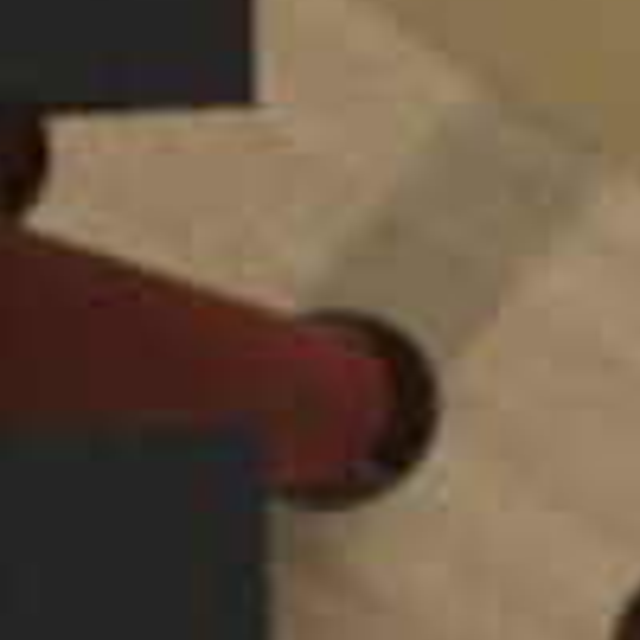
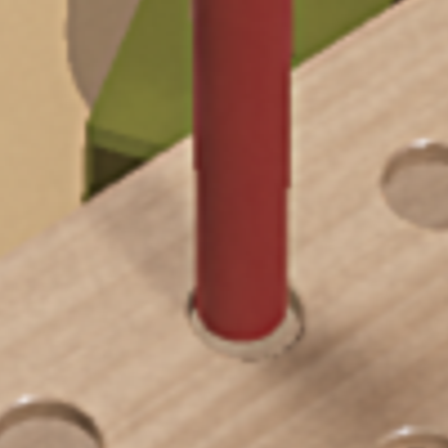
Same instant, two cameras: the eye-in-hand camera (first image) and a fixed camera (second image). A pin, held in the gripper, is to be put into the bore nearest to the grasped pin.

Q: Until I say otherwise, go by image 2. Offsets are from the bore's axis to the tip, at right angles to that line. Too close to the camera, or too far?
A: Too close.
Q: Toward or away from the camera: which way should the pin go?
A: Away from the camera
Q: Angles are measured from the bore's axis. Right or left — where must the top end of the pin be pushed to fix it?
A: It must be pushed to the right.
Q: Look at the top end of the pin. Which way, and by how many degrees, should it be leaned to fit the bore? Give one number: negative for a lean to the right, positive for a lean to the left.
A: -4°
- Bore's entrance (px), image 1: (334, 409)
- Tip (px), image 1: (308, 403)
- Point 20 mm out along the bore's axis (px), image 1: (224, 423)
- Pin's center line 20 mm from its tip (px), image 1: (189, 379)
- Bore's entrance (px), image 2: (246, 311)
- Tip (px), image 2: (241, 306)
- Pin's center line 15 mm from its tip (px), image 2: (242, 161)
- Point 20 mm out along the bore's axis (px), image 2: (267, 119)
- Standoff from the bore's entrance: 1 mm
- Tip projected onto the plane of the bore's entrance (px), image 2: (240, 318)
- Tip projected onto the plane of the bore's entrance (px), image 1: (314, 403)
